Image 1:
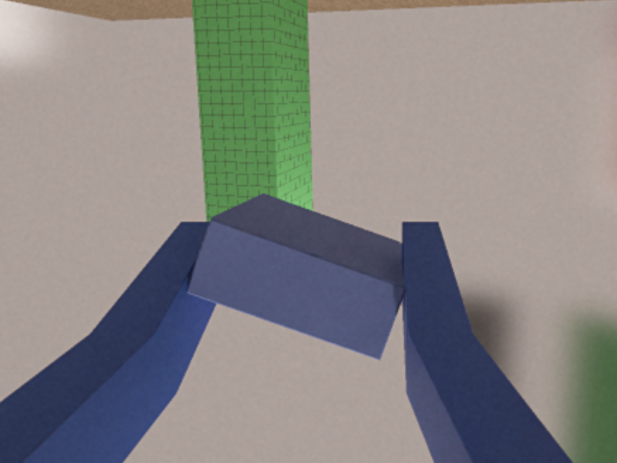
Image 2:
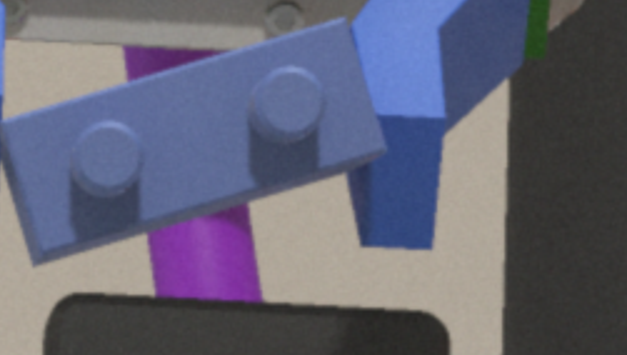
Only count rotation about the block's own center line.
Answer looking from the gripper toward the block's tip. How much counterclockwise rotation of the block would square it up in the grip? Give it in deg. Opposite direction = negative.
20

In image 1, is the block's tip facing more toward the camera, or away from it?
away

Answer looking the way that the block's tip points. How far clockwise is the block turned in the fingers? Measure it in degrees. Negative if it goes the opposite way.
20

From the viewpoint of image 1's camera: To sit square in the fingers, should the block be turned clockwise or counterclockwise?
counterclockwise

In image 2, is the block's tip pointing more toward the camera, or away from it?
toward
